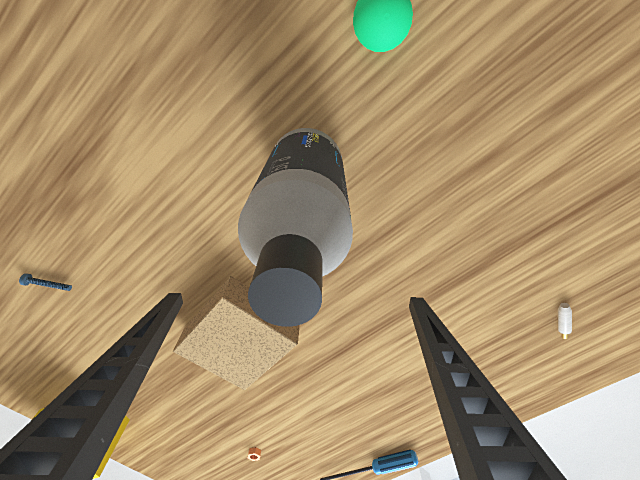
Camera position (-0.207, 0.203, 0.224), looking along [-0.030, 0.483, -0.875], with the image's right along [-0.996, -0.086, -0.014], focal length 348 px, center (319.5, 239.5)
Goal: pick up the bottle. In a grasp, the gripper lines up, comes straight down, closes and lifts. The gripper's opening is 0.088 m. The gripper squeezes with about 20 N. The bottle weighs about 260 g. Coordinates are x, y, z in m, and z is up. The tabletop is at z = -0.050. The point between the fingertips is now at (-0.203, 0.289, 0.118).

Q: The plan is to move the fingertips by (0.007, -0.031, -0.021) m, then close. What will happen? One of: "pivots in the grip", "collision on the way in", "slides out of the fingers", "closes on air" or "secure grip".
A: closes on air
